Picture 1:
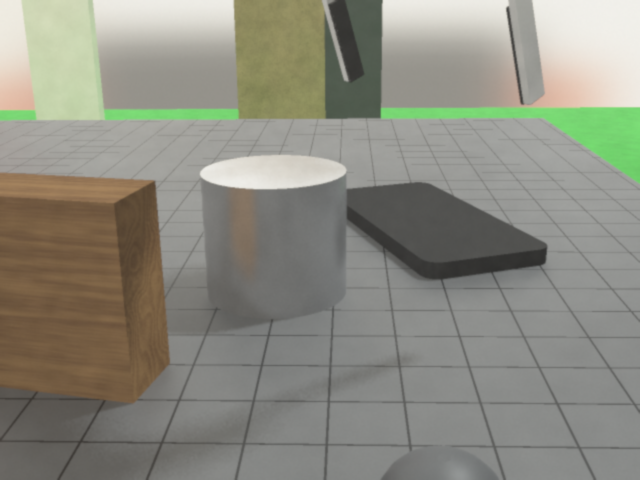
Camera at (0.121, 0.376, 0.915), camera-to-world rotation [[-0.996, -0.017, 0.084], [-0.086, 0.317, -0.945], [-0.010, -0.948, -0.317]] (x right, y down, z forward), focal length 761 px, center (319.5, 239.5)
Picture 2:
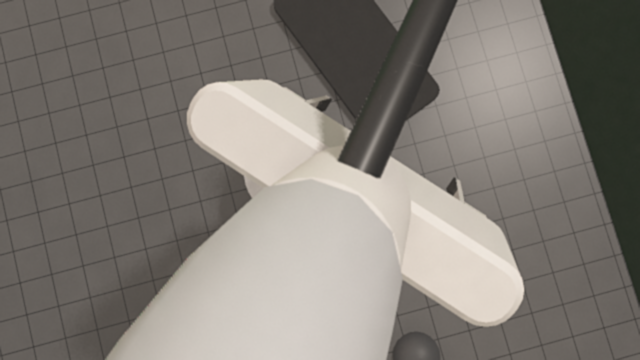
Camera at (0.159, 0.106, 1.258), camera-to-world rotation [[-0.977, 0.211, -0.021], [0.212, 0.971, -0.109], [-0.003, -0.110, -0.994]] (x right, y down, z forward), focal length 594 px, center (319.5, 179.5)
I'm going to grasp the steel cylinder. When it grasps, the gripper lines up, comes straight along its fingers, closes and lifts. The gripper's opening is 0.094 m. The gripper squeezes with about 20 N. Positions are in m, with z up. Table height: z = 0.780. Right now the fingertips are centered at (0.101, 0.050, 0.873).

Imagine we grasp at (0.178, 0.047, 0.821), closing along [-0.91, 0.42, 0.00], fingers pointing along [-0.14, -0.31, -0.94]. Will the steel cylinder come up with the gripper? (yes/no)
yes
